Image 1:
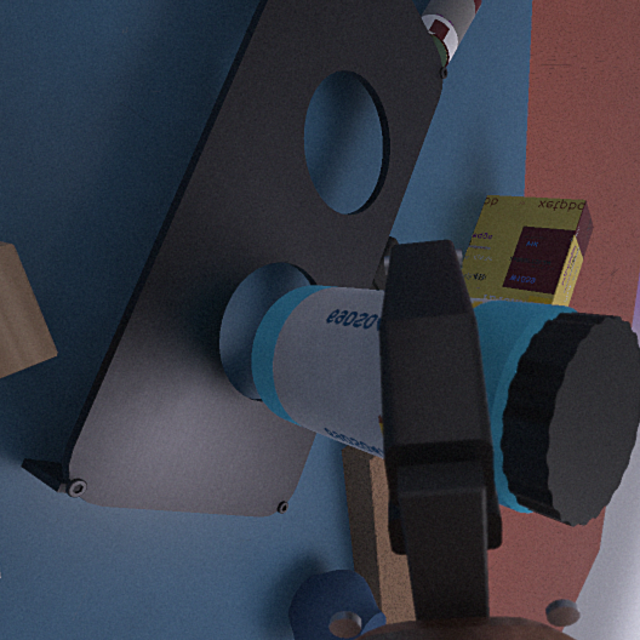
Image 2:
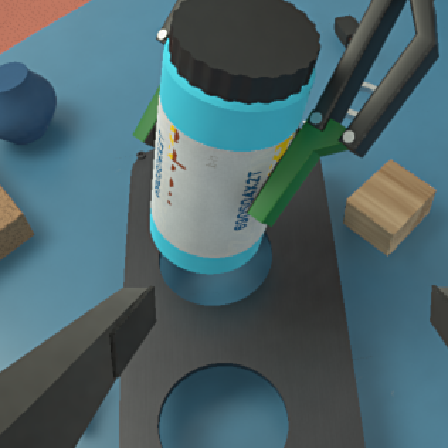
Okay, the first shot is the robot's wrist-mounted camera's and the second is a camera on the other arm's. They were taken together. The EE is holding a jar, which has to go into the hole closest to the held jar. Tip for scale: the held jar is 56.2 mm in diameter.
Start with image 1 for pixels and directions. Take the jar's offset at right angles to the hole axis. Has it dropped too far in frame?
Yes

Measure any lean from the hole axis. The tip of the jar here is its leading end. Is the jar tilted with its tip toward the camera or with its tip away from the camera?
It's tilted 11° with its tip away from the camera.

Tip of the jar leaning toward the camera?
No

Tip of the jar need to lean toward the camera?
Yes

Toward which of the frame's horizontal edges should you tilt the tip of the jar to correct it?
Toward the top edge

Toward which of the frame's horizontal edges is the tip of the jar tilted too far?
Toward the bottom edge

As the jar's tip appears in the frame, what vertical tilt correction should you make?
Tip tilted up

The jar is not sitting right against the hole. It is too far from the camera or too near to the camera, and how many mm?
Too far from the camera, by 2.1 mm.

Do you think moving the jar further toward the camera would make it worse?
No

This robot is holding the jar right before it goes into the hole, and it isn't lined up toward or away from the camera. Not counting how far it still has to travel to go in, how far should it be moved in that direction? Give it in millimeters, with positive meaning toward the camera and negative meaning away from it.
+2.1 mm
